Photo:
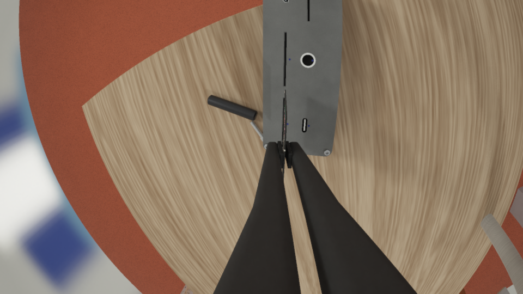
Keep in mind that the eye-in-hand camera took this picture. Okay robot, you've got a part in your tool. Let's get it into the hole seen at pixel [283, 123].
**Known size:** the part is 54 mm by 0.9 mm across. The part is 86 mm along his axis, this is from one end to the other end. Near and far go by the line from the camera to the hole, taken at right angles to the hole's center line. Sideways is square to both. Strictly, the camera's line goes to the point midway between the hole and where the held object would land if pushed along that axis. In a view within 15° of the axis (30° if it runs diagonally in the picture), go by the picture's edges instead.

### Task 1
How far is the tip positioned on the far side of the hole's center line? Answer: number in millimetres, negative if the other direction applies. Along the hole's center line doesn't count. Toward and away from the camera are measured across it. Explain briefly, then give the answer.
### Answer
Tip at [284, 117], hole at [283, 123]
Gap along the axis ≈ 22.2 mm
Pushed straight in, it lands at [287, 112]
Its miss has a component of 11.9 px toward the camera
Scale that way ≈ 0.91 px/mm
Offset = 11.9 / 0.91 = 13.1 mm
So: -13.1
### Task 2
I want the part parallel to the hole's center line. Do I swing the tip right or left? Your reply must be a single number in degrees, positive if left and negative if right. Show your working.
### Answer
Tip at [284, 117]
50 mm back along its center line: [284, 137]
If it were straight, that would be at [275, 136]
The difference has a component of 8.7 px right
At about 1.4 px/mm, that's 8.7 / 1.4 = 6.2 mm
Its tail end leans asin(6.2 / 50) = 7° that way, so its tip points left
So: -7
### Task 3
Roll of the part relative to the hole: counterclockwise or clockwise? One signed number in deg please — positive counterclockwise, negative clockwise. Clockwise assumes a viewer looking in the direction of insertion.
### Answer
0
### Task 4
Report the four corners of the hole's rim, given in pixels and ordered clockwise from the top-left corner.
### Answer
[283, 98], [285, 98], [283, 147], [281, 146]
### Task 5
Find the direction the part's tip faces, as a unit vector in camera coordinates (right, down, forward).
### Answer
[0.10, -0.42, 0.90]
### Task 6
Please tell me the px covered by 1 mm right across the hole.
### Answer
0.9
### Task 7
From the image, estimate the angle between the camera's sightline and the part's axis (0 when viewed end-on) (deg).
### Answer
17 degrees
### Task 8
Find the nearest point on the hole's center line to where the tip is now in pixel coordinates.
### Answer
[280, 130]
